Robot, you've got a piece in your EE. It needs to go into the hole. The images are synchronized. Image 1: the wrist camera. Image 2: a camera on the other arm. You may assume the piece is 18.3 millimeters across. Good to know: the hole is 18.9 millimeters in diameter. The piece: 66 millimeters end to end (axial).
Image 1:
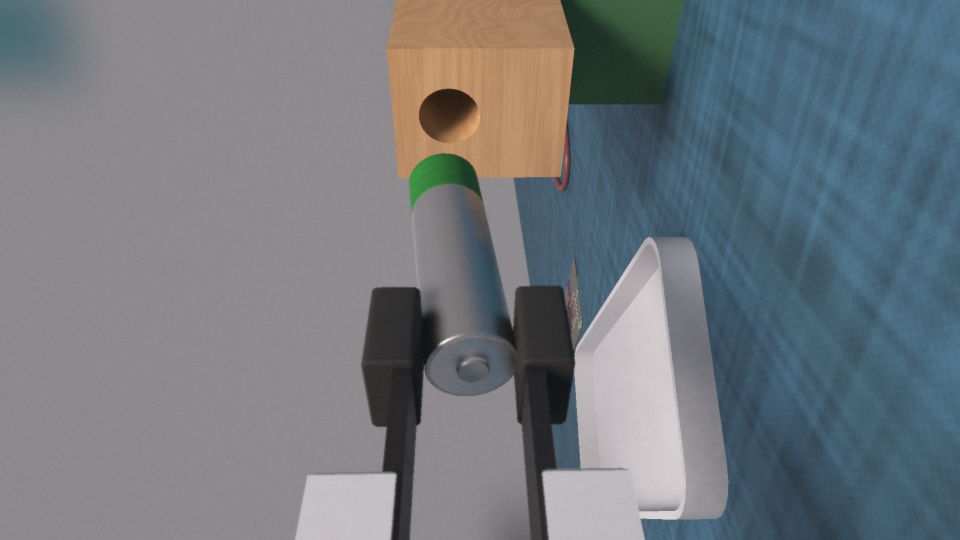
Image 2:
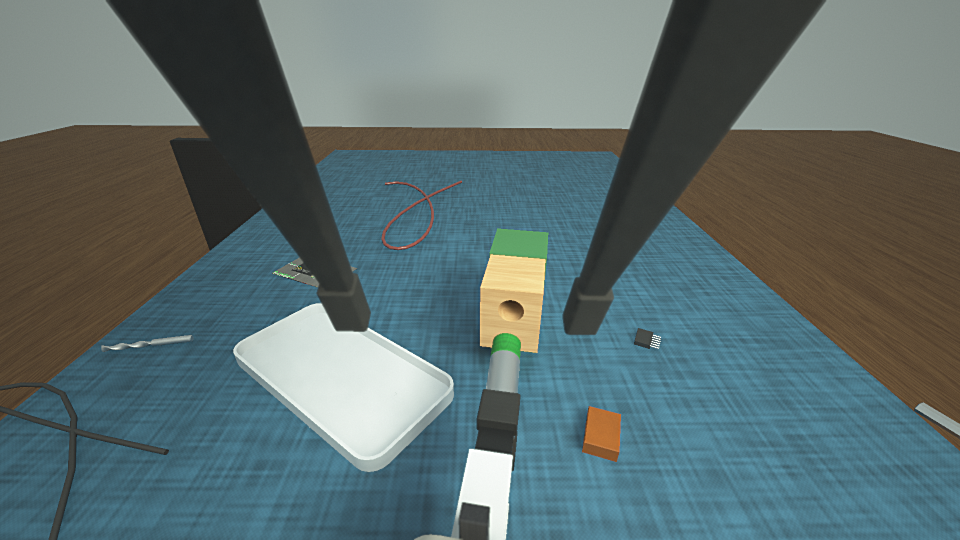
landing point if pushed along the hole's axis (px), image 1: (445, 113)
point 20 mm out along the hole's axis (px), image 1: (448, 152)

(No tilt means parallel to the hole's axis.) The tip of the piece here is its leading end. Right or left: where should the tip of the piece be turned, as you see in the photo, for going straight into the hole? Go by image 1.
right

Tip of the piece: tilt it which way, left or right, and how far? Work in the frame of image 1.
6° to the right
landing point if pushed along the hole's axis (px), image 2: (512, 309)

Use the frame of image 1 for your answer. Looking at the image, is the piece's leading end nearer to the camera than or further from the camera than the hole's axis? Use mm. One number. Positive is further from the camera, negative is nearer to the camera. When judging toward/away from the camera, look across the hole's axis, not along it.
-0.9

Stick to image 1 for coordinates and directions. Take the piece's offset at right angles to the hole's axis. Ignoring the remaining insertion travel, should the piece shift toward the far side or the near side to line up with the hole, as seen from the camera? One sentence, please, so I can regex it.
It should shift toward the far side.

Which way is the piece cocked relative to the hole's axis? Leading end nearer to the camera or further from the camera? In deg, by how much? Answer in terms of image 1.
further, 2 degrees

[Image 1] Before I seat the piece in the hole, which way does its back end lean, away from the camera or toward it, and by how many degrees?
Toward the camera, by 2 degrees.

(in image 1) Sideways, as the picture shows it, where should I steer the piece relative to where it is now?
Further right

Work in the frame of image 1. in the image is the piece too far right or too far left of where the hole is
too far left
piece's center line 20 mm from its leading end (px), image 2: (504, 366)
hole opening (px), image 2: (511, 310)
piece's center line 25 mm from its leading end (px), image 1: (452, 239)
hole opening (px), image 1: (449, 116)
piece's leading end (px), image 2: (506, 342)
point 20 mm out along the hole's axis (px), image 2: (508, 328)
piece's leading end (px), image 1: (443, 182)
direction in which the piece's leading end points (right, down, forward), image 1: [-0.13, -0.64, 0.75]
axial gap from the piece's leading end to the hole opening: 36.3 mm
